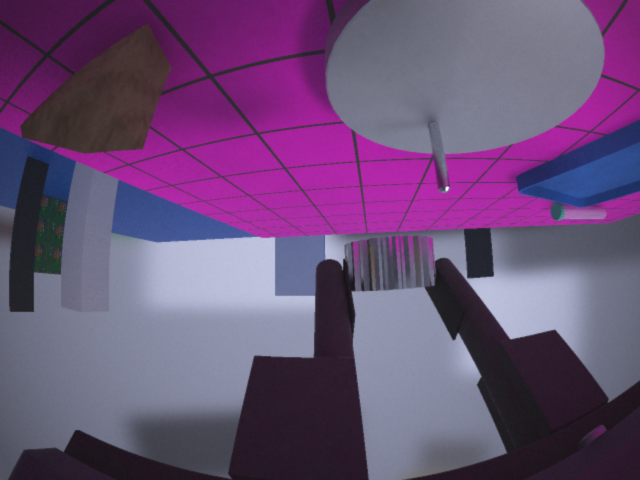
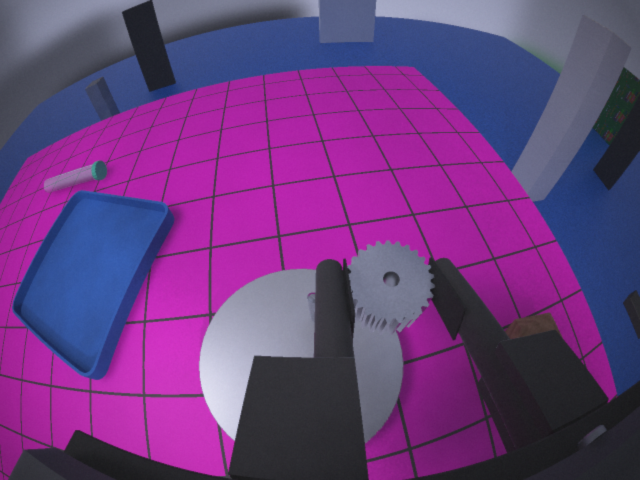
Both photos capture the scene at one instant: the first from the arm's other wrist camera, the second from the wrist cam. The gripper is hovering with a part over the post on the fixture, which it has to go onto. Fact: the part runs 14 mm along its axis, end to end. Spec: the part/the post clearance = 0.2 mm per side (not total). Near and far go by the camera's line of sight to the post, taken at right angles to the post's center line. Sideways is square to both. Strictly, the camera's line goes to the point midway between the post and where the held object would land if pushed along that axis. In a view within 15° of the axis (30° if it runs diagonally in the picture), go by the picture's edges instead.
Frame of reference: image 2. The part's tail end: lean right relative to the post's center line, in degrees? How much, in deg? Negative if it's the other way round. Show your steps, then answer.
Leading end at (384, 296)
10 mm back along its center line: (389, 284)
If it were straight, that would be at (389, 284)
The difference has a component of 0.8 px left
At about 3.02 px/mm, that's 0.8 / 3.02 = 0.3 mm
Its tail end leans asin(0.3 / 10) = 2° that way, so its leading end points right
Answer: -2

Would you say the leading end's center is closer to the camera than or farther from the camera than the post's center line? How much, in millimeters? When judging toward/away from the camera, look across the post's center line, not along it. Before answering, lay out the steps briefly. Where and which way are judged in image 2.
Image 2: leading end at (384, 296), post at (312, 296)
Image 1: leading end at (388, 242), post at (444, 191)
Let g be the gap along the axis, d the offset away from image 2's camera, and s the offset to the right in image 2
s ≈ 27.4 mm
In image 2 it looks -3.1 mm out along the axis: 0.37 g + 0.88 d - 0.29 s = -3.1
In image 1 it looks 14.0 mm out along the axis: 0.96 g + 0.23 d - 0.18 s = 14.0
Solving: g = 20.5 mm, d = -3.1 mm
Answer: closer, 3.1 mm

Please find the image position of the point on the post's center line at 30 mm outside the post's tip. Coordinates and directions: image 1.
(451, 270)

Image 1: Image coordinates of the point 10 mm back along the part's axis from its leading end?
(390, 274)

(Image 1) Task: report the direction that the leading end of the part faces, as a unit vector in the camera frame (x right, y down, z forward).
[-0.04, -0.99, 0.15]

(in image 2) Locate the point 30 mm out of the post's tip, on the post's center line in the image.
(308, 263)

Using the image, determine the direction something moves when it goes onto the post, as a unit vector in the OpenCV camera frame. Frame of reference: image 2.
[0.02, 0.55, 0.84]

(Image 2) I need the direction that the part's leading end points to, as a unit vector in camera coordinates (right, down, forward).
[0.04, 0.55, 0.84]

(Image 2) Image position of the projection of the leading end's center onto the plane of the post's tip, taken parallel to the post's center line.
(374, 314)

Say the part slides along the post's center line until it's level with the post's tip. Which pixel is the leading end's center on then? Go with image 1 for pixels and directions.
(384, 182)
